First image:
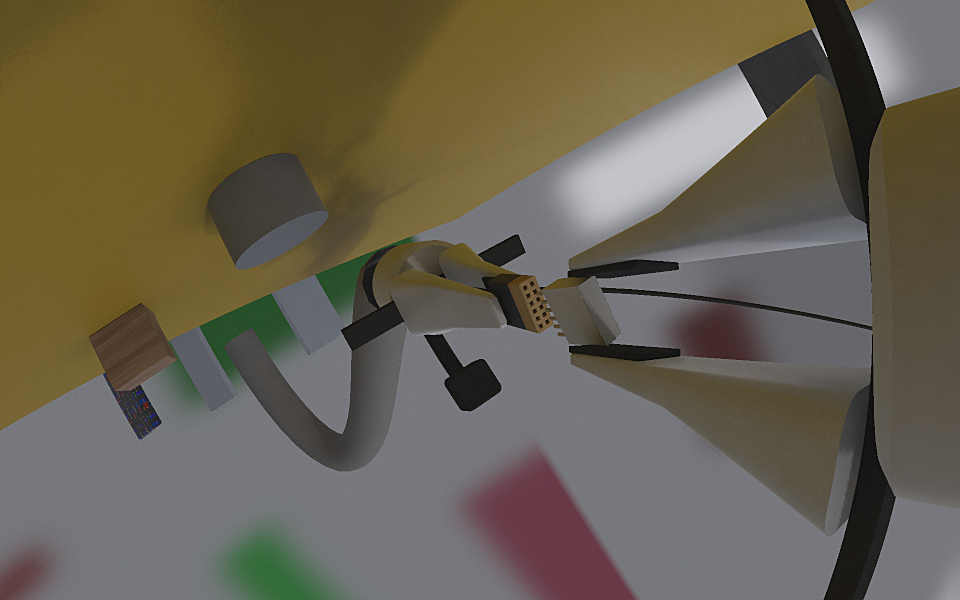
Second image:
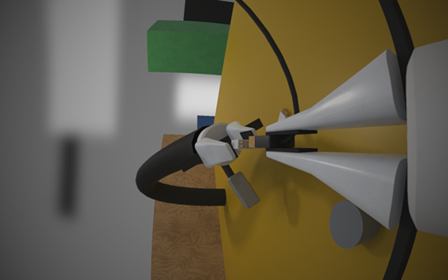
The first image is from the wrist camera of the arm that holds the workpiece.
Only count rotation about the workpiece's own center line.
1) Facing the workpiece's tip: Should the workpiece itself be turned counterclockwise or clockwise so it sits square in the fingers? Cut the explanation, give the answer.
Counterclockwise
